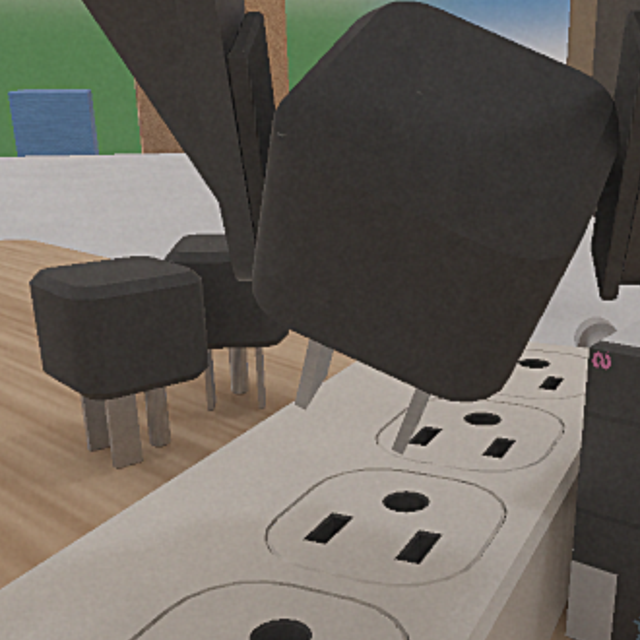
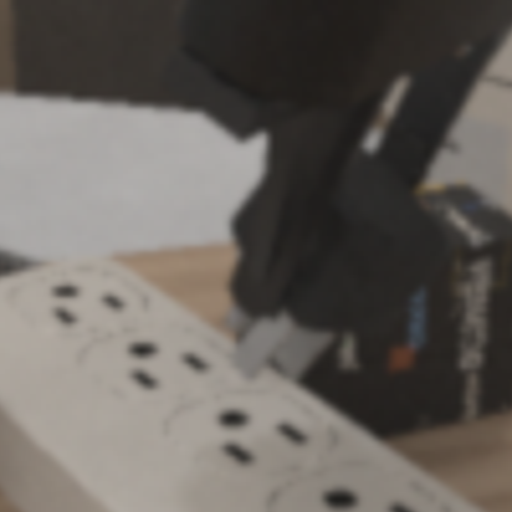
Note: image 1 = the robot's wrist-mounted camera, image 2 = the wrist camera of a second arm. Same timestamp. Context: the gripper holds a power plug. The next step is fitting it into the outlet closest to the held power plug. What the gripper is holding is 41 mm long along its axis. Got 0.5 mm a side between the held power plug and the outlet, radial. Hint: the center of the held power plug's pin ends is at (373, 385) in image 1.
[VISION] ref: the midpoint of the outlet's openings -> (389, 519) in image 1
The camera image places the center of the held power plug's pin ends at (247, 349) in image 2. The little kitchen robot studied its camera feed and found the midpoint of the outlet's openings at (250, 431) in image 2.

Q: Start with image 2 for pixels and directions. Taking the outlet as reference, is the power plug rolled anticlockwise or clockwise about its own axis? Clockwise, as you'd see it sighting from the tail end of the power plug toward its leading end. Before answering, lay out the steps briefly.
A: Across its leading end, its midline runs from (225, 318) to (270, 382)
Matched to the outlet, that would run from (228, 318) to (267, 382)
So it's rolled about 5° anticlockwise
=> anticlockwise
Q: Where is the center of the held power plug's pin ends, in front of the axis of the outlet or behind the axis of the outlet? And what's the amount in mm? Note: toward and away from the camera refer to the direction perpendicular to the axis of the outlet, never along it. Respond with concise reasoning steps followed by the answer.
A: Image 2: leading end at (247, 349), outlet at (250, 431)
Image 1: leading end at (373, 385), outlet at (389, 519)
Let g be the gap along the axis, d the offset away from image 2's camera, and s the offset to the right in image 2
s ≈ -0.6 mm
In image 2 it looks 15.3 mm out along the axis: 0.85 g + 0.52 d = 15.3
In image 1 it looks -1.8 mm across the axis (right is positive): 0.86 d + 0.52 s = -1.8
Solving: g = 19.1 mm, d = -1.7 mm
=> in front, 1.7 mm
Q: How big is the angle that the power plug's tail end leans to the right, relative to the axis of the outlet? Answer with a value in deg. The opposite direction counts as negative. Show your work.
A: Leading end at (247, 349)
30 mm back along its center line: (342, 234)
If it were straight, that would be at (248, 202)
The difference has a component of 93.5 px to the right
At about 5.59 px/mm, that's 93.5 / 5.59 = 16.7 mm
Its tail end leans asin(16.7 / 30) = 34° that way, so its leading end points to the left
=> 34
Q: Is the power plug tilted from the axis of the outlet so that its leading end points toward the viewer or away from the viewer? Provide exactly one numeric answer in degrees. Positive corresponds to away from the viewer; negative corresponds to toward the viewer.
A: 5
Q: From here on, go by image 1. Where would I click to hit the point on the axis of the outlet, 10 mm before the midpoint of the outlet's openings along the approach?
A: (388, 450)
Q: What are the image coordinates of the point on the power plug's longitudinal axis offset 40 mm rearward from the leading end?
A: (466, 108)
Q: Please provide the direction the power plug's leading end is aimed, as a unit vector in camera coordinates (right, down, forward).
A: [-0.24, 0.58, 0.78]
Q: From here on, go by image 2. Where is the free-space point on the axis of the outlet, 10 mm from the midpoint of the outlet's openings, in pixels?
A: (250, 387)
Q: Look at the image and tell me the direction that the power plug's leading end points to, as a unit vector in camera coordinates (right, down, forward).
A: [-0.56, 0.73, 0.39]
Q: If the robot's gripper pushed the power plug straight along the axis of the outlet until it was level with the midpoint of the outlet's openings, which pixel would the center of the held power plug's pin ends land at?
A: (247, 436)
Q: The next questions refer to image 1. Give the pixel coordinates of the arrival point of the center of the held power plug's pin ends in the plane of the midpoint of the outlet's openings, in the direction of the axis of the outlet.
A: (375, 521)
